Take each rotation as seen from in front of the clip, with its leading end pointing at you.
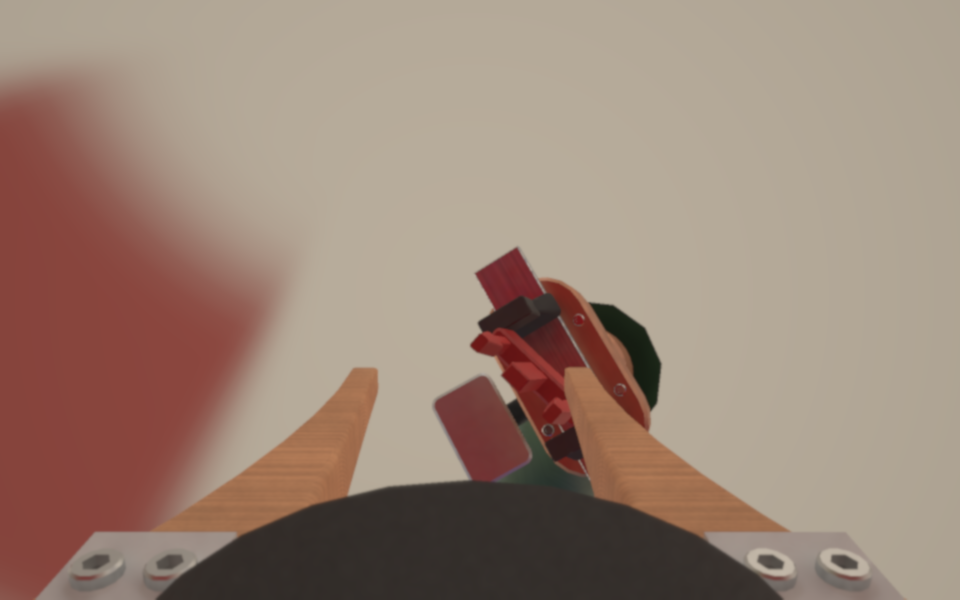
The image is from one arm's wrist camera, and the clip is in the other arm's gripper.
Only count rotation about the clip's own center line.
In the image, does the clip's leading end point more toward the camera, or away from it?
toward
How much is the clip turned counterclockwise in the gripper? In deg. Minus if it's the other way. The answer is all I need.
17
